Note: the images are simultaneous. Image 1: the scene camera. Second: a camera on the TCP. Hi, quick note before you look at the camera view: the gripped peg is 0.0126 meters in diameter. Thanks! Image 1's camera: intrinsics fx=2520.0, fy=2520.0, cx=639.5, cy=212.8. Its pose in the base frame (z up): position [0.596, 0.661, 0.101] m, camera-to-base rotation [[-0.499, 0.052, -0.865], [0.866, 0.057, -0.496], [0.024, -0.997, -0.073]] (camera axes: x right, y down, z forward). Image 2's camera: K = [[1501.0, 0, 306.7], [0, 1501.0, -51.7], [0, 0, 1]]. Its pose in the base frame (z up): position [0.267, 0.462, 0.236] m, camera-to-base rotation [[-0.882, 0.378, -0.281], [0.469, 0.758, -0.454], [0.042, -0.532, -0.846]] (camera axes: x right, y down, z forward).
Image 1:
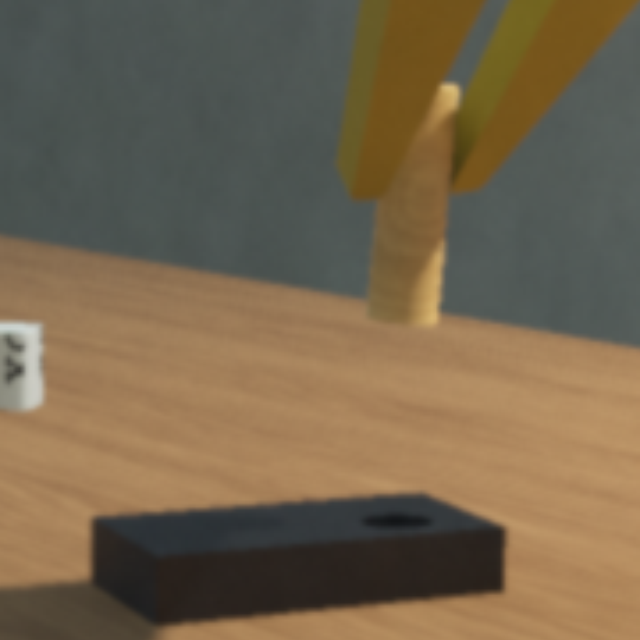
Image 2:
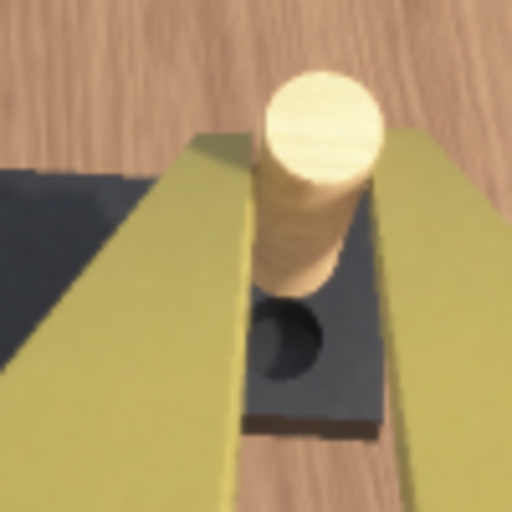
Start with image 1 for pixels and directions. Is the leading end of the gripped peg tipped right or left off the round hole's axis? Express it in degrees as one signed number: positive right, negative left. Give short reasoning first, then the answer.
Leading end at (401, 319)
30 mm back along its center line: (416, 153)
If it were straight, that would be at (404, 152)
The difference has a component of 12.9 px right
At about 5.65 px/mm, that's 12.9 / 5.65 = 2.3 mm
Its rear end leans asin(2.3 / 30) = 4° that way, so its leading end points left
Answer: -4

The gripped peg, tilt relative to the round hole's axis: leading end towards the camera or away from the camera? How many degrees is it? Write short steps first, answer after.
If it were straight, the gripped peg would be seen about 83° from end-on
It's seen about 82° from end-on
Its rear end leans 83 - 82 = 1° towards the camera, so its leading end points away from the camera
Answer: 1° away
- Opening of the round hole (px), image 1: (397, 521)
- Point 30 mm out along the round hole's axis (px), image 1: (399, 355)
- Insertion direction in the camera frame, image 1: [-0.02, 1.00, 0.07]
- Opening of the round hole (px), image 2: (279, 337)
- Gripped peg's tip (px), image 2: (288, 250)
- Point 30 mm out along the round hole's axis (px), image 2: (285, 268)
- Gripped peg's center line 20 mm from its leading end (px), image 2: (303, 198)
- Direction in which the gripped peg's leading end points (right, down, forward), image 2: [-0.10, 0.49, 0.87]
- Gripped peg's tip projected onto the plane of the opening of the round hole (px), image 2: (280, 337)
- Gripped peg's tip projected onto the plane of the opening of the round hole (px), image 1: (397, 521)

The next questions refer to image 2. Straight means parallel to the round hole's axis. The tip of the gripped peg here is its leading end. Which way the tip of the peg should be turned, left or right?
It should be turned to the right.
